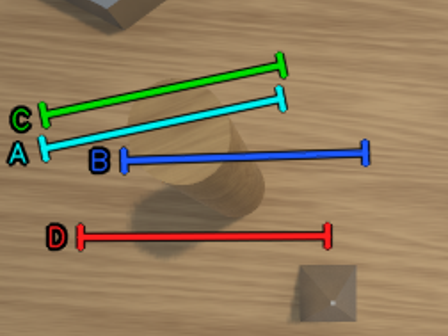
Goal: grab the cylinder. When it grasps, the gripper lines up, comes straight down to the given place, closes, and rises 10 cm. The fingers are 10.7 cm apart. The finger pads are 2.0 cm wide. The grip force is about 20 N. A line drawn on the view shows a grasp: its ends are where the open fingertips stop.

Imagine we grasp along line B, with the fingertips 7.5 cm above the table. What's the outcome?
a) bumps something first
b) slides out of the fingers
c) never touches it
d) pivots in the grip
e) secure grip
e
